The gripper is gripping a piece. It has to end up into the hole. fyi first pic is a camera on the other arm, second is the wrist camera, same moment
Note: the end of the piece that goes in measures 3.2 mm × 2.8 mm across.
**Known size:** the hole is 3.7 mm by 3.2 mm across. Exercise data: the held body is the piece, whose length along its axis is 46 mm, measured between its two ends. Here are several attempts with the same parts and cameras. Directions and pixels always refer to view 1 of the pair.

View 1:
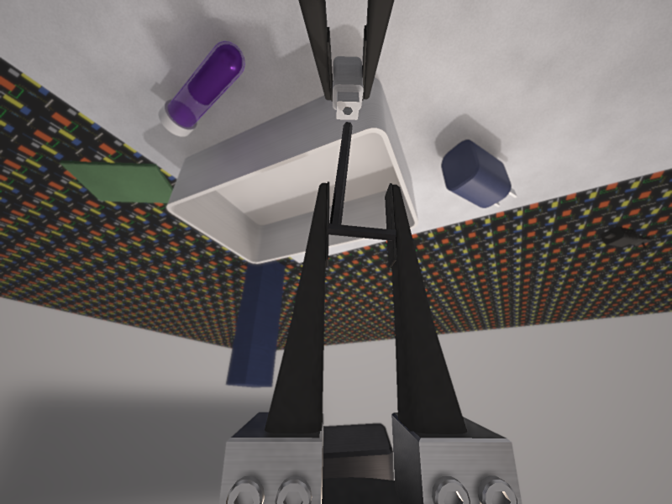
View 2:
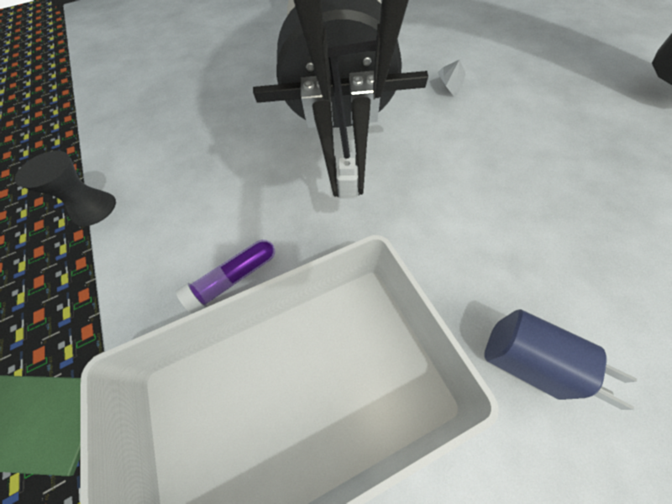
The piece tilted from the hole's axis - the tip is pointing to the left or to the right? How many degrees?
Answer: right, 5.0°

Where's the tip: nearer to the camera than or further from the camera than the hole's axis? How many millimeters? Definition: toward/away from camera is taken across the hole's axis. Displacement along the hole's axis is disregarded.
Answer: further, 1.3 mm
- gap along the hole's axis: 5.5 mm

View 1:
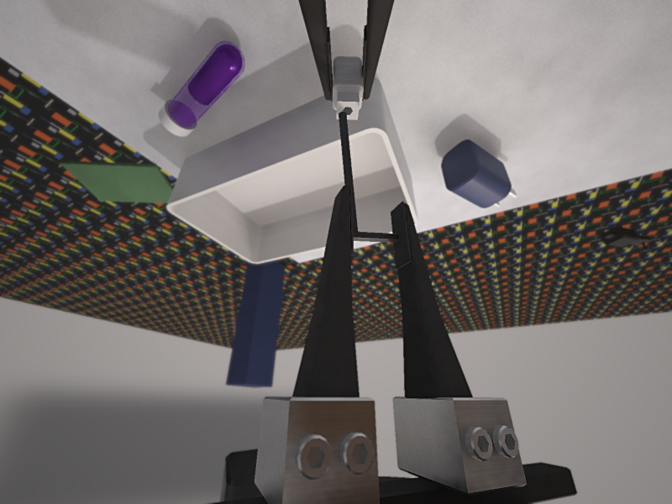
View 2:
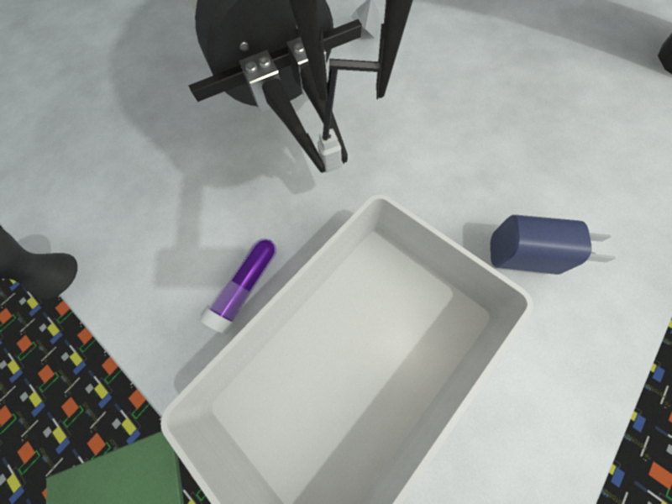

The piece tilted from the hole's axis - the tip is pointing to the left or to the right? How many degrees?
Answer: left, 4.2°

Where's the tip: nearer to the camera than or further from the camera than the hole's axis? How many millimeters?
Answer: further, 0.8 mm
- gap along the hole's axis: 0.4 mm

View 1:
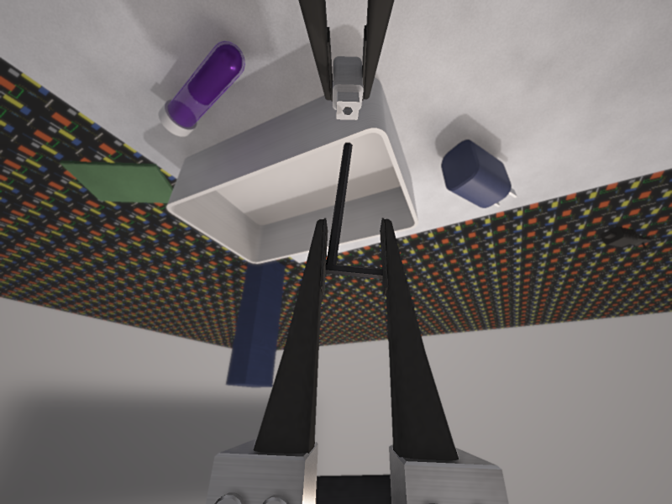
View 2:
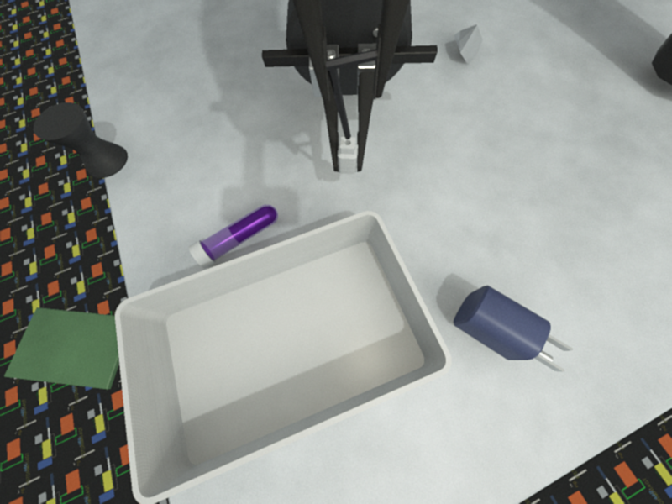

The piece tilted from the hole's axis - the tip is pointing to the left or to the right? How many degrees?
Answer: right, 7.6°

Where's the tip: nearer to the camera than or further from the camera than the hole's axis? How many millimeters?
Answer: further, 5.0 mm
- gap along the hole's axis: 10.6 mm

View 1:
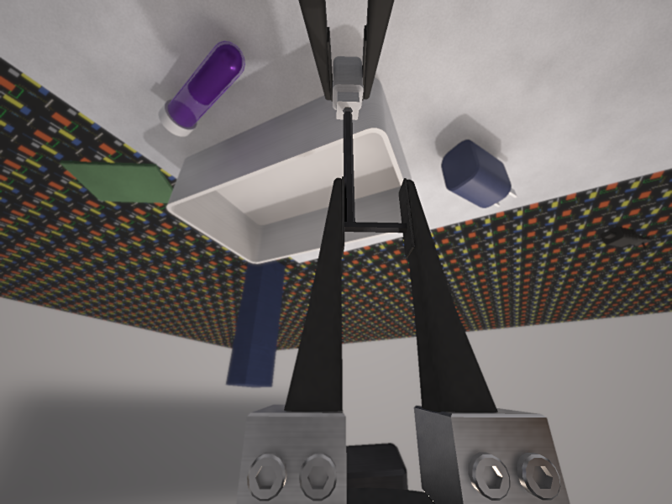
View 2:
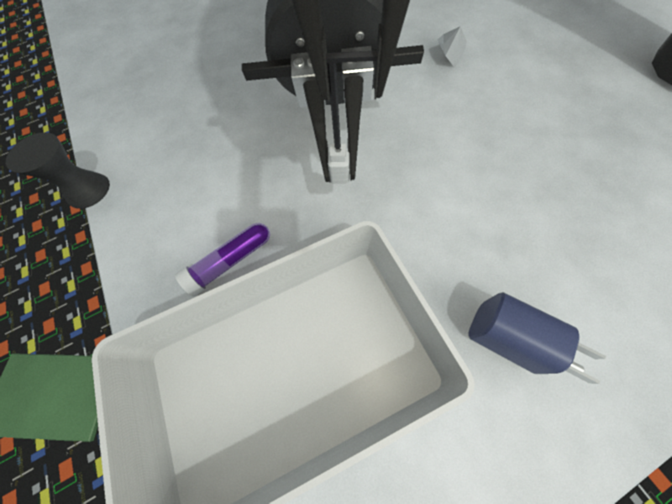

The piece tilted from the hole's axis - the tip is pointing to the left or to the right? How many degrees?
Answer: 0.0°

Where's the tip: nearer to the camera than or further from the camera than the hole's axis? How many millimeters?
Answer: 0.0 mm
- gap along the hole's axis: 1.7 mm
